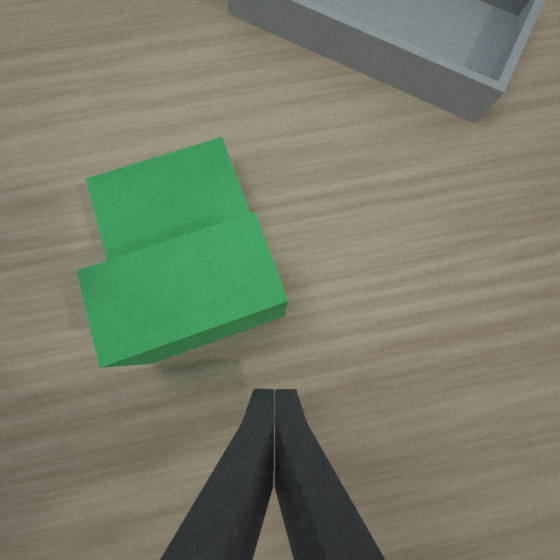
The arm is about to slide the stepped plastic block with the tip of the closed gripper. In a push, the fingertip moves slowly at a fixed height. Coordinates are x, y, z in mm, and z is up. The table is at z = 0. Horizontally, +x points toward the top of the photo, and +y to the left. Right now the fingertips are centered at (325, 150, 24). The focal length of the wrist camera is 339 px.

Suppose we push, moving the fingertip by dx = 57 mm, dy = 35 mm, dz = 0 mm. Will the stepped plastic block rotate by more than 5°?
No.
